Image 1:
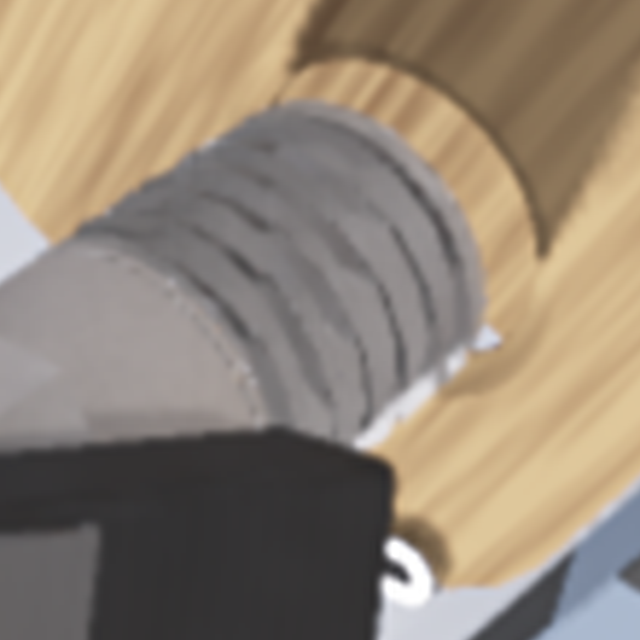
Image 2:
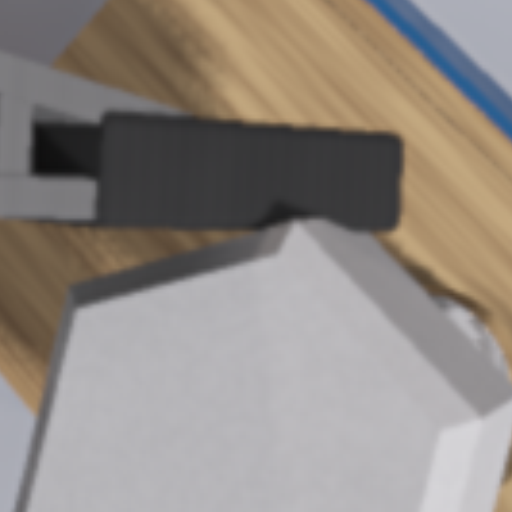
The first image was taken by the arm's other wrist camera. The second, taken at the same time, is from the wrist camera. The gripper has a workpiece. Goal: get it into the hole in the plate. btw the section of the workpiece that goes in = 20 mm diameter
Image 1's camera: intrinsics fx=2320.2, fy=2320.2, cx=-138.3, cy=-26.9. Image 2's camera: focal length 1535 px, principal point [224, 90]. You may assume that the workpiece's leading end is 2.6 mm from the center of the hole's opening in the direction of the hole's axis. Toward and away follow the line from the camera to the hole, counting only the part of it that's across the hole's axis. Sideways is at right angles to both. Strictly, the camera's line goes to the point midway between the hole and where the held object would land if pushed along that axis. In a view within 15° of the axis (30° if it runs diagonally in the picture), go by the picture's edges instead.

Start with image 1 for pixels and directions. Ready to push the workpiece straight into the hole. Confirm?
Yes. It's lined up and straight, so push it straight in.

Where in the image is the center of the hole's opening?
[379, 220]

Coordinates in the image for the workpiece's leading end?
[354, 239]

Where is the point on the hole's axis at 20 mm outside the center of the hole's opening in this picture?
[172, 376]

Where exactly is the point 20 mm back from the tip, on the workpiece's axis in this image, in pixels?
[141, 398]

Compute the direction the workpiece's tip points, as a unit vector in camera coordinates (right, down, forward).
[0.72, -0.37, 0.59]

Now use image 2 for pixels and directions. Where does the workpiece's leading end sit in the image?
[416, 389]

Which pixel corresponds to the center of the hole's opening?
[422, 387]

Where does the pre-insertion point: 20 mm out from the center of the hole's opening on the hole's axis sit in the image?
[366, 412]

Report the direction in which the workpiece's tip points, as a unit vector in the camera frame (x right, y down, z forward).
[0.37, 0.06, 0.93]

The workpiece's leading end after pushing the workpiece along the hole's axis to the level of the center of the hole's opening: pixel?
[422, 387]

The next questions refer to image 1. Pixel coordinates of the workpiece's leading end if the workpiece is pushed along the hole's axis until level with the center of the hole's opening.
[379, 220]
